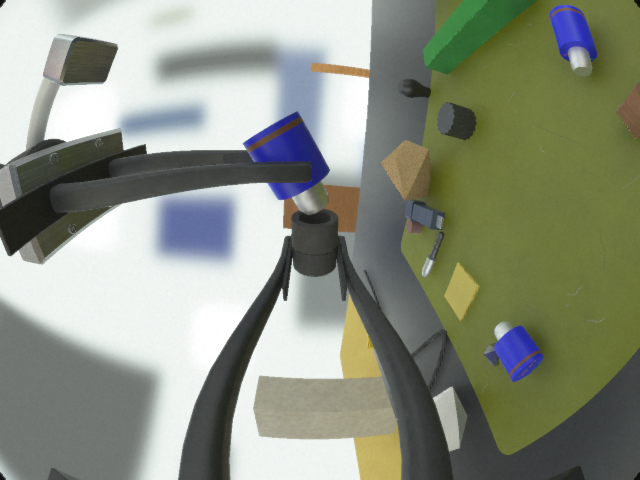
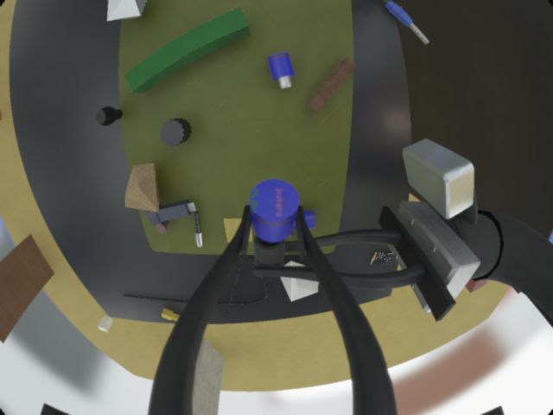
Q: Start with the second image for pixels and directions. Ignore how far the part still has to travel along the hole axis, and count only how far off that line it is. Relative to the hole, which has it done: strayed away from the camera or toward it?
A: away

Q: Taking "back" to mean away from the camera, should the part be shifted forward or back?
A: forward

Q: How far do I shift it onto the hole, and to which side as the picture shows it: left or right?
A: 2.0 mm to the left

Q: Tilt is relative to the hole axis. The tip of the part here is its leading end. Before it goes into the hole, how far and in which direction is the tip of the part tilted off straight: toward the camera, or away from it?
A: 28.3° away from the camera

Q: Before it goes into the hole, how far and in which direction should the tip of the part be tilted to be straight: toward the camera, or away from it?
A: 28.3° toward the camera

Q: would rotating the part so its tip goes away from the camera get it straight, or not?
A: no
